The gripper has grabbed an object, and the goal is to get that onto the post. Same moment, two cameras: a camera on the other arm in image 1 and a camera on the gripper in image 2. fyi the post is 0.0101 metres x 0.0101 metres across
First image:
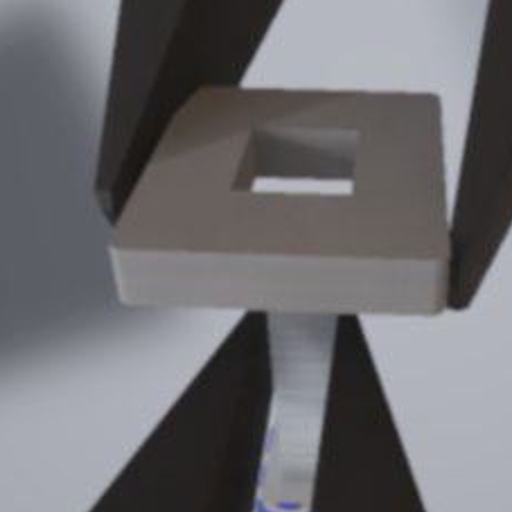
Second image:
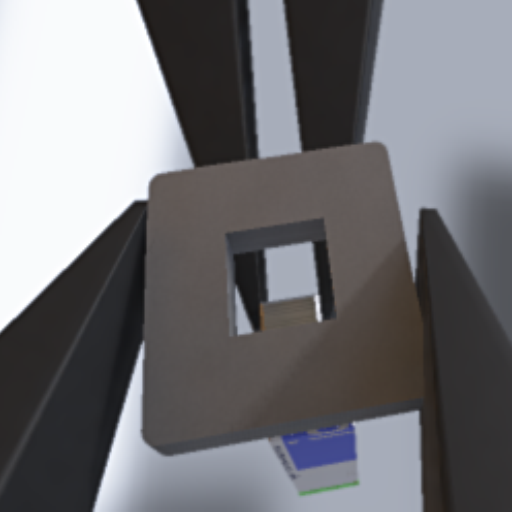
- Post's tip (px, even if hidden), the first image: (305,271)
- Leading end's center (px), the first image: (300,211)
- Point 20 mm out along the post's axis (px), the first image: (299,157)
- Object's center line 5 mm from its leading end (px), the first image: (299,181)
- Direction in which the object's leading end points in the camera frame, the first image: [-0.01, 0.87, 0.49]
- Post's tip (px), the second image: (291,327)
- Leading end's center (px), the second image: (284,293)
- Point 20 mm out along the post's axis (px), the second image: (280,286)
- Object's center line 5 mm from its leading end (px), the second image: (281,282)
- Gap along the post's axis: 12.2 mm
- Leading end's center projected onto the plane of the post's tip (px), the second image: (290,317)
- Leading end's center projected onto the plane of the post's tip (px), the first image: (304,278)

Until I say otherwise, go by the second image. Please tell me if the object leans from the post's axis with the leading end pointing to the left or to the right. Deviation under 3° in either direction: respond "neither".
neither

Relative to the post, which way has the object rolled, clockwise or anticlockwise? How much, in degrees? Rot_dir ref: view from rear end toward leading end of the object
0°

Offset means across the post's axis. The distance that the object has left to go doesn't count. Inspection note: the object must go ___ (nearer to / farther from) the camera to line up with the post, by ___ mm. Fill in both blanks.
Nearer to, 1.6 mm

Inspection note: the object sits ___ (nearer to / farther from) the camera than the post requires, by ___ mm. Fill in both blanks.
Farther from, 1.6 mm

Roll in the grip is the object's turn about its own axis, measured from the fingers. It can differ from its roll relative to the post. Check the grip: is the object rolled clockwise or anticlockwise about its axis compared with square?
Anticlockwise

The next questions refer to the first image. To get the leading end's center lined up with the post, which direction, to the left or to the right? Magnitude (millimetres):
Right, 0.2 mm
